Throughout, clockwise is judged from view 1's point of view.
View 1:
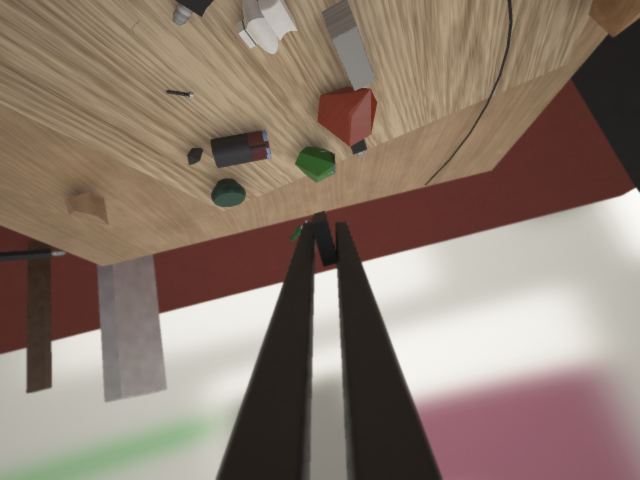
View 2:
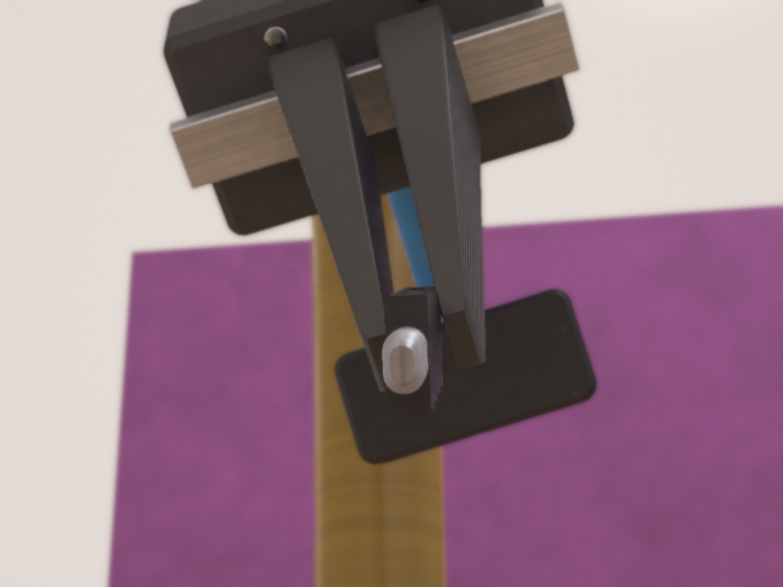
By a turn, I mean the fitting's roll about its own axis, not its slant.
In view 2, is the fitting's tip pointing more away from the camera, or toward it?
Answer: toward
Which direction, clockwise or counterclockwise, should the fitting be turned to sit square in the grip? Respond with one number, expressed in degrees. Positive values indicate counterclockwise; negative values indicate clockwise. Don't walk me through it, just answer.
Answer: -15.0
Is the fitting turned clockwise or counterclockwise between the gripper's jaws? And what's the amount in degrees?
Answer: counterclockwise, 15.0°
